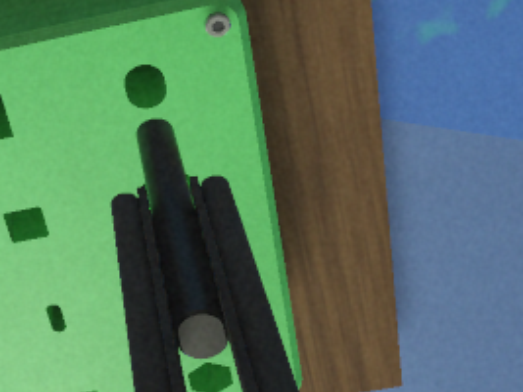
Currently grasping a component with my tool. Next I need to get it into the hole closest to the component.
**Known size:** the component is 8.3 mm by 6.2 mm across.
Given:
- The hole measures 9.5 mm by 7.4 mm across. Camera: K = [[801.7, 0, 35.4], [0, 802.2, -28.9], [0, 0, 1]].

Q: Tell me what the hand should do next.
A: It's lined up and straight, so guide it straight in.

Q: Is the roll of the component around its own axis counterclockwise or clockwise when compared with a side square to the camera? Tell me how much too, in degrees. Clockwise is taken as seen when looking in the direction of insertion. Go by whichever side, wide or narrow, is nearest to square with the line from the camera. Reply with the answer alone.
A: 0°

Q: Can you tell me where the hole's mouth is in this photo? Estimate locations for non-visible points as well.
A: (145, 86)

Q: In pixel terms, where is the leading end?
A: (155, 137)

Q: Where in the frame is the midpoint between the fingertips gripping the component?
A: (172, 208)

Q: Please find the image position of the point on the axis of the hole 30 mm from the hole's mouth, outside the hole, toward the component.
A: (171, 197)

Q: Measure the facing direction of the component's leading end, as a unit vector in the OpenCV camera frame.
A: [0.00, -0.42, 0.91]

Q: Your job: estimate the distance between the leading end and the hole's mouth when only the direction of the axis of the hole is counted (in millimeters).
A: 15.3

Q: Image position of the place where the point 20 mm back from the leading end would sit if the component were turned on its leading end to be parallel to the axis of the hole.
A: (175, 222)

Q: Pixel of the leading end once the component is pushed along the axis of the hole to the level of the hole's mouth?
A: (144, 86)
